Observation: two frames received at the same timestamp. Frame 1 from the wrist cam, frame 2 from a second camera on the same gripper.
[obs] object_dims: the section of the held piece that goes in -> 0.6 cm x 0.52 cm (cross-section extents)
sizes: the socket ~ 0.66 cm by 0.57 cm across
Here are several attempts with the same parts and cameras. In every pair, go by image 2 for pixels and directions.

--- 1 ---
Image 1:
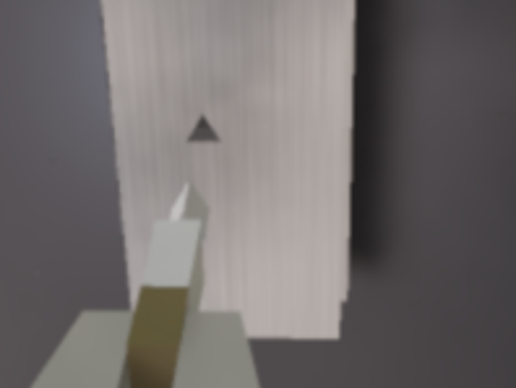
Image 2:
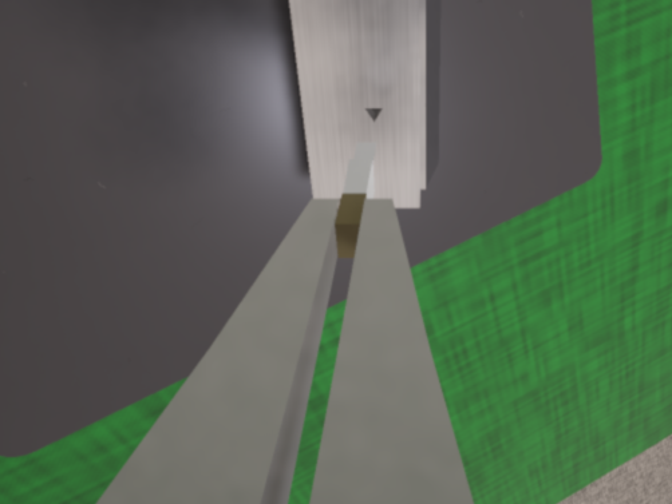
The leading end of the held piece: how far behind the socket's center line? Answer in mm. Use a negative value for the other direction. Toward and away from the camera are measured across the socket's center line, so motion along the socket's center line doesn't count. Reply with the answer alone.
0

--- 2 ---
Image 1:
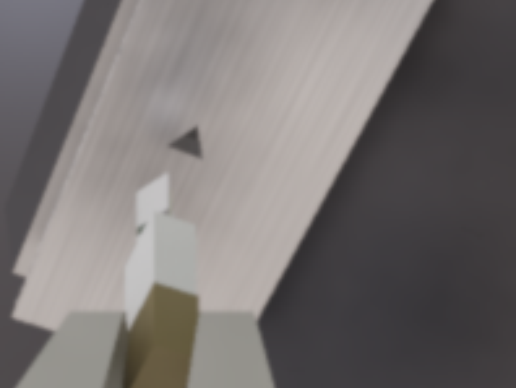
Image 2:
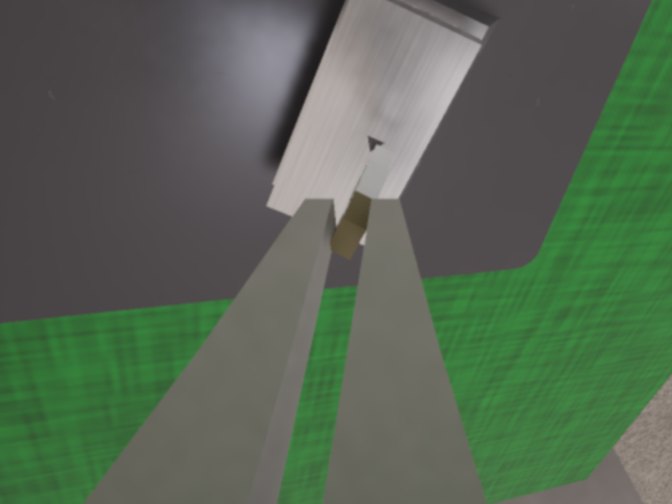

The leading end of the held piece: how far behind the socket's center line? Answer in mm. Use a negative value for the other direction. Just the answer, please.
-4

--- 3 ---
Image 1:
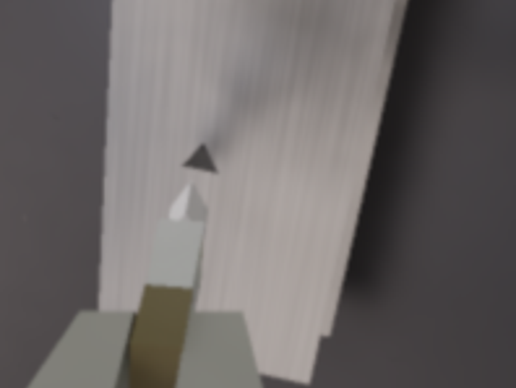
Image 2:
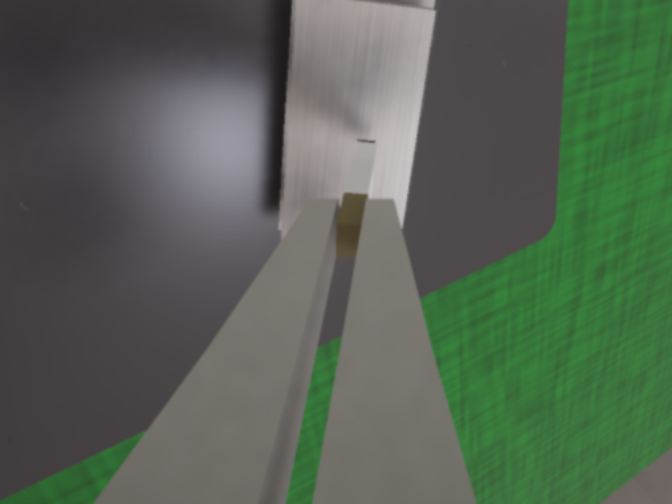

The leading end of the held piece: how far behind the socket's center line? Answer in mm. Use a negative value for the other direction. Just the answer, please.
-2
